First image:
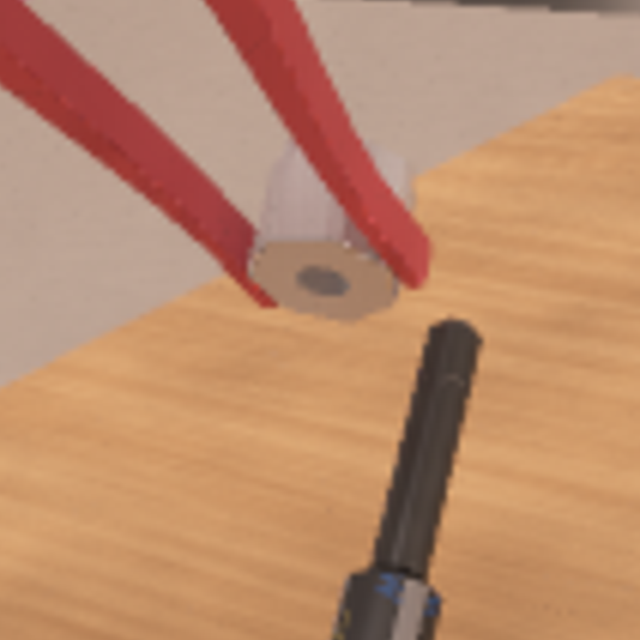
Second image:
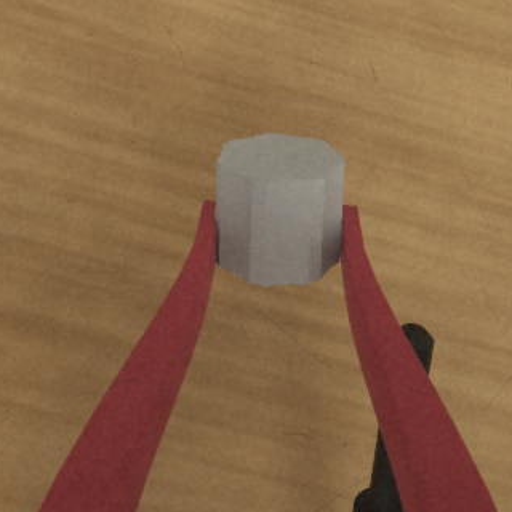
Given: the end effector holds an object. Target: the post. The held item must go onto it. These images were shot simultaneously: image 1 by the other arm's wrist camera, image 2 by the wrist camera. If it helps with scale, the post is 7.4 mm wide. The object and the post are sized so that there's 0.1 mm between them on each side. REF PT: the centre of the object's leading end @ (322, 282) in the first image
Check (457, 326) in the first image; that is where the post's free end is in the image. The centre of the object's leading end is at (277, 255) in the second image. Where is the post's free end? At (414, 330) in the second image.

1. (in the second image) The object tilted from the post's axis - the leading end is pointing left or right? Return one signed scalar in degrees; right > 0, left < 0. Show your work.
Leading end at (277, 255)
10 mm back along its center line: (278, 202)
If it were straight, that would be at (283, 203)
The difference has a component of 4.5 px left
At about 5.76 px/mm, that's 4.5 / 5.76 = 0.8 mm
Its rear end leans asin(0.8 / 10) = 5° that way, so its leading end points right
=> +5
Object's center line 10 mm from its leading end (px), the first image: (335, 224)
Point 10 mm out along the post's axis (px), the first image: (473, 262)
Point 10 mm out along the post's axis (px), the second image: (422, 278)
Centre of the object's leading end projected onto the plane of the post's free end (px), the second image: (271, 306)
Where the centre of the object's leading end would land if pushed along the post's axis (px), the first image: (305, 342)
